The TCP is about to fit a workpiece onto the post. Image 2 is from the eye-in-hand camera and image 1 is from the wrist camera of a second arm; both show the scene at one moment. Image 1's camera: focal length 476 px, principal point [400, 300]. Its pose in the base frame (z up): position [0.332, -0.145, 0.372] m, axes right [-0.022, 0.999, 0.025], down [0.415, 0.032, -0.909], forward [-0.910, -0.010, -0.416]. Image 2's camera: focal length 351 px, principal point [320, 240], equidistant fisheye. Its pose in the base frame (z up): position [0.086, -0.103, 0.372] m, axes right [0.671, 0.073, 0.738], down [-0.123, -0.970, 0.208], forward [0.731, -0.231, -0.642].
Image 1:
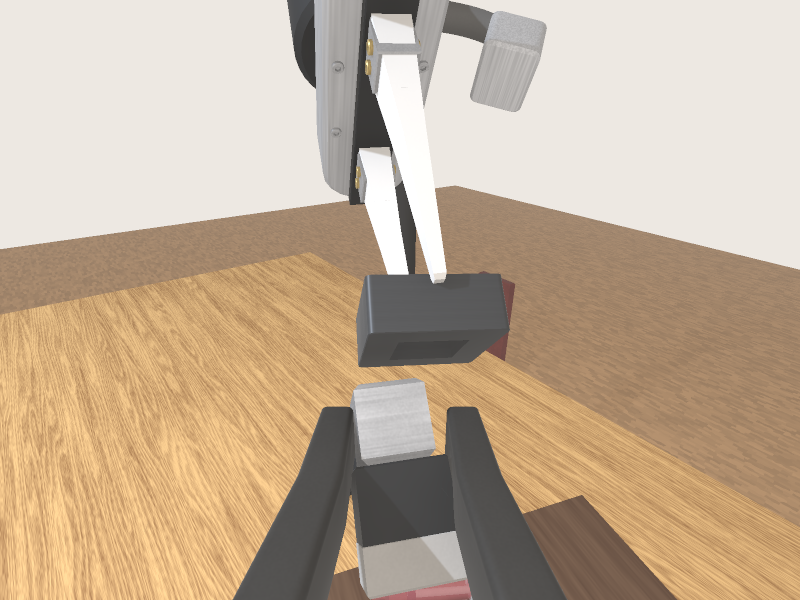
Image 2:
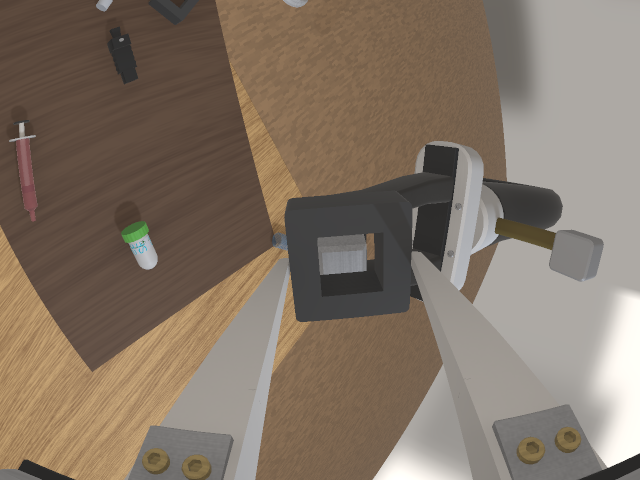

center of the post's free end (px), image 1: [384, 388]
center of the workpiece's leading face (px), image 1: [427, 350]
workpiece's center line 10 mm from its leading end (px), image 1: [424, 322]
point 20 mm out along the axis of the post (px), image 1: [376, 329]
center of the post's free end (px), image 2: [343, 269]
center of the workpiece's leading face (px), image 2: [346, 246]
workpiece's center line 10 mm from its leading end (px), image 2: [349, 256]
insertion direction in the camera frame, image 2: [0.01, -0.41, 0.91]
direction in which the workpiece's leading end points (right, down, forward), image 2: [-0.04, -0.34, 0.94]
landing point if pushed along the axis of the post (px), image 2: [344, 236]
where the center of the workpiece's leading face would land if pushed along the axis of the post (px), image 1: [432, 381]
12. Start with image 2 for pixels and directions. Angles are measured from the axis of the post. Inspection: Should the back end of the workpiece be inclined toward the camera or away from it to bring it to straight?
The back end should be inclined 4° away from the camera.
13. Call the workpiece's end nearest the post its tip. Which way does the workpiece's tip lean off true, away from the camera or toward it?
Away
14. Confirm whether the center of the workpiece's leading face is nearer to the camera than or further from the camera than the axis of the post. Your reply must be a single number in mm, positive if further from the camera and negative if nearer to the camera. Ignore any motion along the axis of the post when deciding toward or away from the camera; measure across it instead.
-15.8
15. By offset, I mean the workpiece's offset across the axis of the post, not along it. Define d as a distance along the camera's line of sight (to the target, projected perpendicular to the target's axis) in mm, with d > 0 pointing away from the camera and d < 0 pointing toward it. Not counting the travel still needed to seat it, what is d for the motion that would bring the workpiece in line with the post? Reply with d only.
15.8
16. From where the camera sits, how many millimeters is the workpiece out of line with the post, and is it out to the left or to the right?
2.4 mm, to the right
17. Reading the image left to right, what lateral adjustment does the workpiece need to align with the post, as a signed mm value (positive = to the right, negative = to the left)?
-2.4 mm
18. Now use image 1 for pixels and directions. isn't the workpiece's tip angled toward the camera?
no
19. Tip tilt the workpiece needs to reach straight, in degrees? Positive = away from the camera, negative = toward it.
-2°
